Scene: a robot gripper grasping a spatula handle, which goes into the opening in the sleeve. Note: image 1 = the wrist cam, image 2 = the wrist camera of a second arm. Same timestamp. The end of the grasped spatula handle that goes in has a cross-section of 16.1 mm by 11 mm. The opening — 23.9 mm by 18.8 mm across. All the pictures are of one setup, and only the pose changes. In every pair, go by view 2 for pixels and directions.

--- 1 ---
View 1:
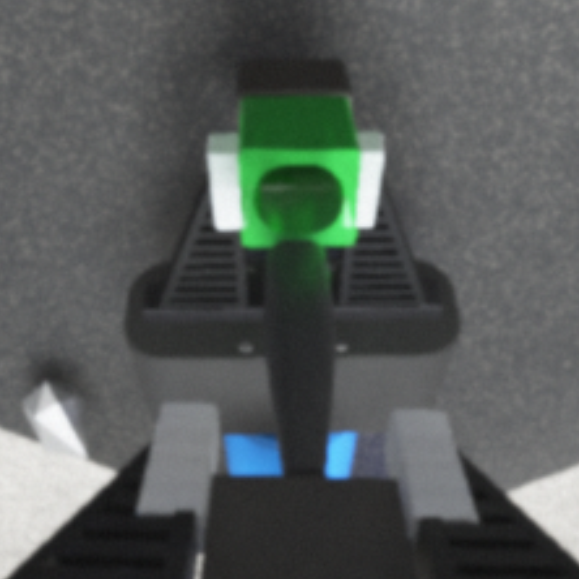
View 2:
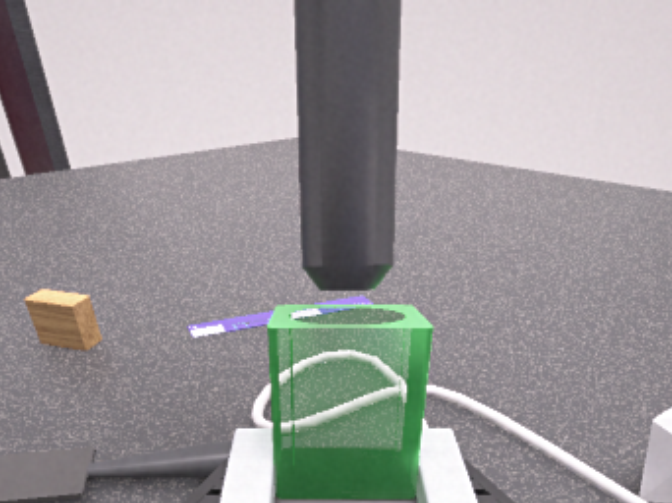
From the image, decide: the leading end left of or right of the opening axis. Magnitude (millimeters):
0.1 mm left

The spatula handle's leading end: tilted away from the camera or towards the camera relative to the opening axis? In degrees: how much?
7 deg towards

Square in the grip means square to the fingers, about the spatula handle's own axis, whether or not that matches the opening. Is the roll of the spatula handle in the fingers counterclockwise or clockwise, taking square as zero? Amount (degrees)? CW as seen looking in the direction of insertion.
0 deg

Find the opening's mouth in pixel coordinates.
x=347, y=315

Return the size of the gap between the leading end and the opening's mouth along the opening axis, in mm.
6.4

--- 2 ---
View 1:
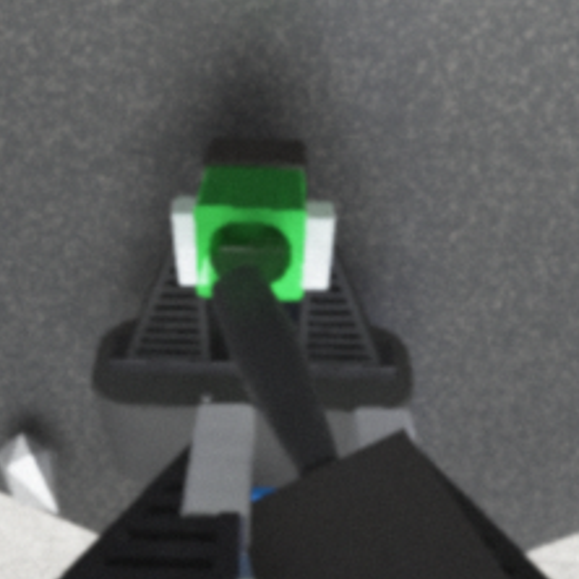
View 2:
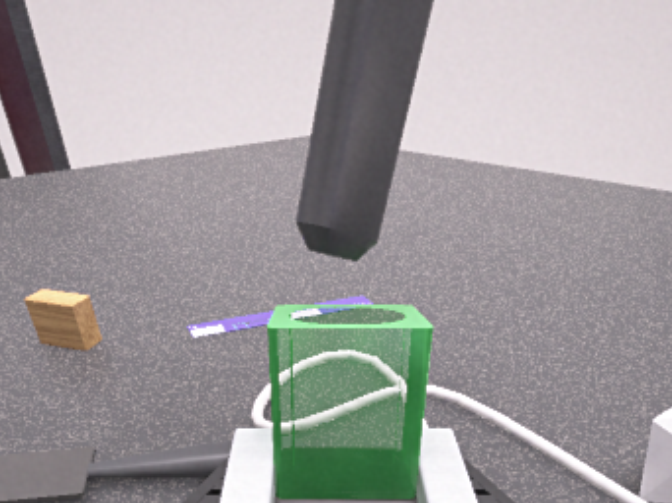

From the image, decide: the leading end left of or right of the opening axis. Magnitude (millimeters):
3.1 mm left

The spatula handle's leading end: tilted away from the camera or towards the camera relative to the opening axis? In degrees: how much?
6 deg towards

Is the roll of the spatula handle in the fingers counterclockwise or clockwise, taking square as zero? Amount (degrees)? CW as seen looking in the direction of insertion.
25 deg counterclockwise

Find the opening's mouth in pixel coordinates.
x=347, y=315

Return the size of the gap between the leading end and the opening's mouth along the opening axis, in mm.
11.5

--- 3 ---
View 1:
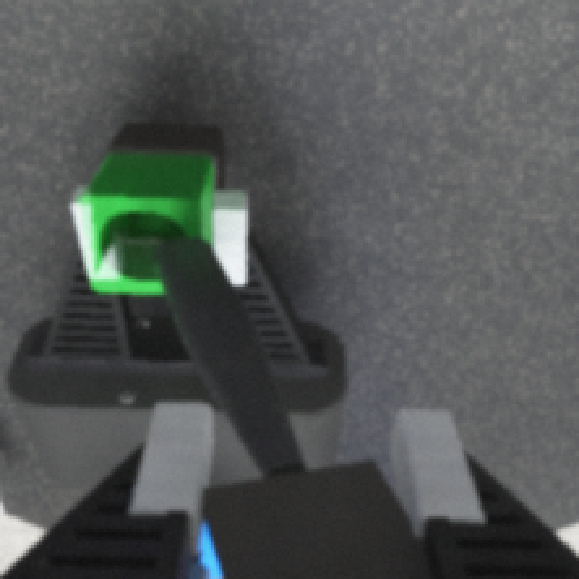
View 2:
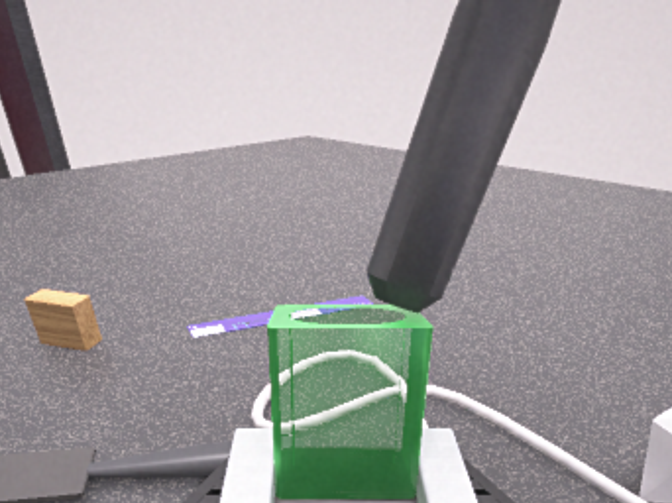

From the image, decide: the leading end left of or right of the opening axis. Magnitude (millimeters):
9.9 mm right

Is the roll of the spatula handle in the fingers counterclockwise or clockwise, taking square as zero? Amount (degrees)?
1 deg clockwise

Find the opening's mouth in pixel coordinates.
x=347, y=315

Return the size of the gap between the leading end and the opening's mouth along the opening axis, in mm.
2.1

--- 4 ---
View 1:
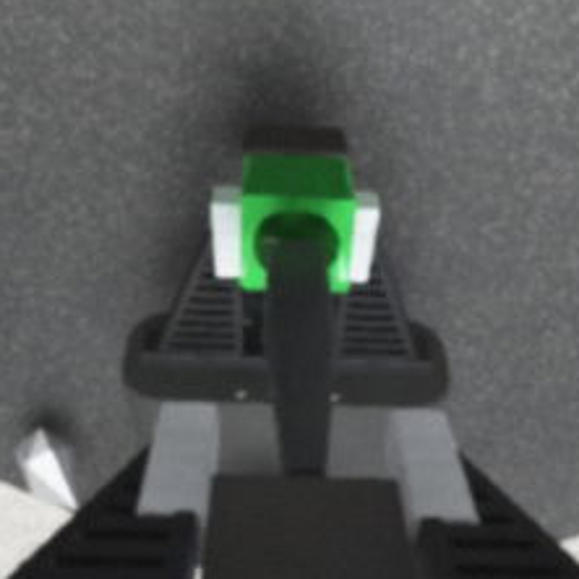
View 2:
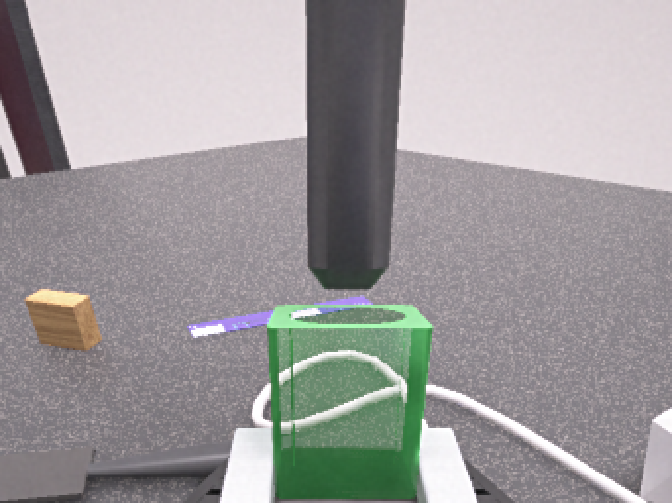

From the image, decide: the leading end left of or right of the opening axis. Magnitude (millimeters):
0.0 mm

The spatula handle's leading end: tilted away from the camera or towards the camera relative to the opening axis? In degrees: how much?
0 deg

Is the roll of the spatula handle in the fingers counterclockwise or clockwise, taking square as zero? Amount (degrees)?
0 deg

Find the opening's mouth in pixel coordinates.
x=347, y=315

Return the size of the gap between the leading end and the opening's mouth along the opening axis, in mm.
5.3
